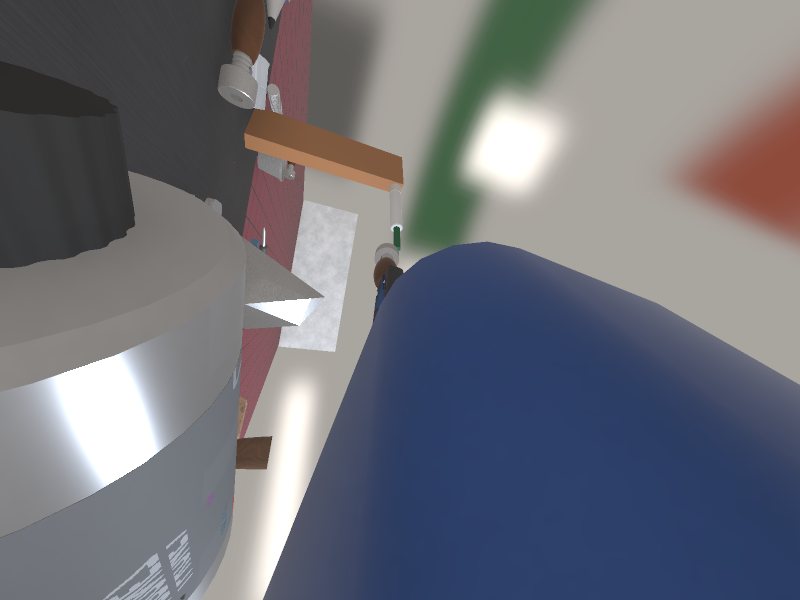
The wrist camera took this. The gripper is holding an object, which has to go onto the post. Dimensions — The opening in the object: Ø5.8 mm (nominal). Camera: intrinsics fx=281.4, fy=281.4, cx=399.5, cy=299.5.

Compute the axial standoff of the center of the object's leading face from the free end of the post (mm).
9.2 mm

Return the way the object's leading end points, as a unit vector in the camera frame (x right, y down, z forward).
[-0.02, -0.46, 0.89]

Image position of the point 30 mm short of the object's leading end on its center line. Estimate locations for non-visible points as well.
(386, 269)

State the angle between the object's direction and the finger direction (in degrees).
0°

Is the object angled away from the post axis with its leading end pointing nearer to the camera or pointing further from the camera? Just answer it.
further

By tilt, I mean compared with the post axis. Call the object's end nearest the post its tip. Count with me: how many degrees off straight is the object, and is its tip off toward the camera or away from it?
33 degrees, away from the camera.

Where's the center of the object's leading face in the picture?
(387, 254)

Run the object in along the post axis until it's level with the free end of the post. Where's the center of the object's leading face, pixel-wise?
(387, 244)

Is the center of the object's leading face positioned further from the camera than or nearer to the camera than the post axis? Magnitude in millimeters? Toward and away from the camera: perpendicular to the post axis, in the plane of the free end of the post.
nearer, 5.3 mm

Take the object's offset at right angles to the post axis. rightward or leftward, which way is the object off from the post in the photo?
leftward

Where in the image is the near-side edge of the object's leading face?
(386, 242)

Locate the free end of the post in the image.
(397, 249)

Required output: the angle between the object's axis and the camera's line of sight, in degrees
18°

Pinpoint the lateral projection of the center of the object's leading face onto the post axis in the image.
(397, 258)

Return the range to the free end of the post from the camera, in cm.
21.9 cm

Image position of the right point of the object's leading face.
(399, 254)

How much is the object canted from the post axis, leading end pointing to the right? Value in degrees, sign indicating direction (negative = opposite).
1
